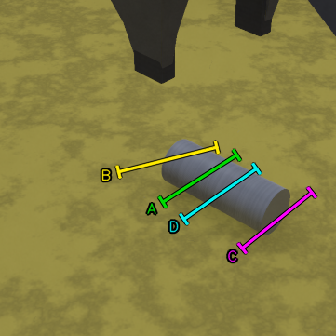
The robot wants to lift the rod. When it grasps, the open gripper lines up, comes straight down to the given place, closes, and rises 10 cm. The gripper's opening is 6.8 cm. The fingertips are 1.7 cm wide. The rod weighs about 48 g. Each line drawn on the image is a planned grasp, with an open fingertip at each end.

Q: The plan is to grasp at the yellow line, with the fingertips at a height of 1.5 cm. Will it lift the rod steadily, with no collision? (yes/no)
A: no
